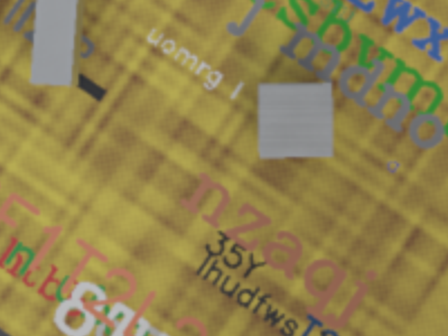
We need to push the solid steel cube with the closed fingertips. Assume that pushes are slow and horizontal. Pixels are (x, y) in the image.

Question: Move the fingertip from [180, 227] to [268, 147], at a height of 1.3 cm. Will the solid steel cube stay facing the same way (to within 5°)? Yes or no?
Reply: Yes
